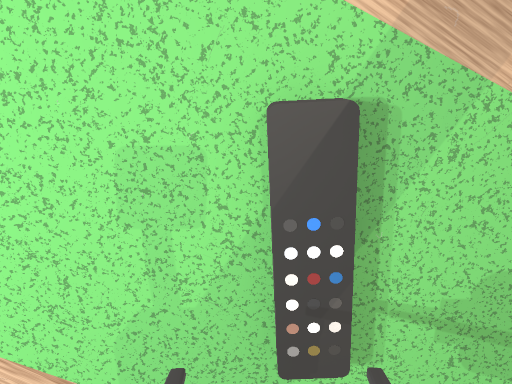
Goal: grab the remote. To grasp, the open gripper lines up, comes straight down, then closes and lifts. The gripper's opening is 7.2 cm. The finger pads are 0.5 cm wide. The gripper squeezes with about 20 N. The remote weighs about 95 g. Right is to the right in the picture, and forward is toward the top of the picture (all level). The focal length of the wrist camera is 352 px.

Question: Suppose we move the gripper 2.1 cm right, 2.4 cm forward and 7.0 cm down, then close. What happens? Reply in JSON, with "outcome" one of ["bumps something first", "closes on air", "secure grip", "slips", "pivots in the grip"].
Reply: {"outcome": "secure grip"}
